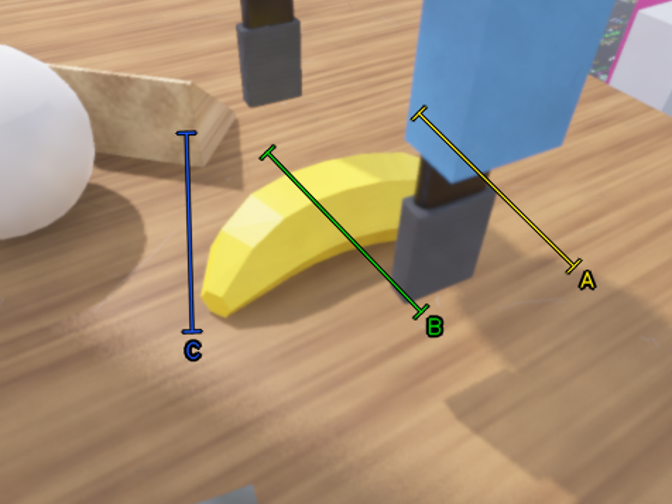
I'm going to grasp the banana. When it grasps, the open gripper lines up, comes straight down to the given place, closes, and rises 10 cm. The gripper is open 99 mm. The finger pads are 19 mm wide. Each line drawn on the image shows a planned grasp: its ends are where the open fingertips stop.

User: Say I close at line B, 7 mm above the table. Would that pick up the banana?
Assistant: Yes
